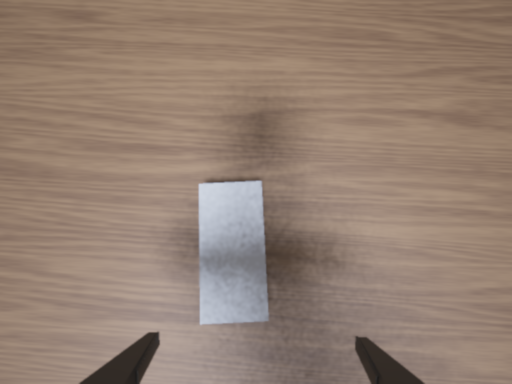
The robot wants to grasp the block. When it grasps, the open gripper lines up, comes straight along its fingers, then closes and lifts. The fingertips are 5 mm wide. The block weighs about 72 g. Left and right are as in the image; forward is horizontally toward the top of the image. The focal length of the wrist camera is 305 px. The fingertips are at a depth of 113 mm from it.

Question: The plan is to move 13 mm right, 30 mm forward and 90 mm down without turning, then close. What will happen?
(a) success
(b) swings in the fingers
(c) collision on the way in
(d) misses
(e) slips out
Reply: c

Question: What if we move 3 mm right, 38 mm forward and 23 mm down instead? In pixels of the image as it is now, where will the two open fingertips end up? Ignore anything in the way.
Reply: (187, 238) and (342, 241)

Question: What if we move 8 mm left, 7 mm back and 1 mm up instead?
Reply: (135, 359) and (334, 364)
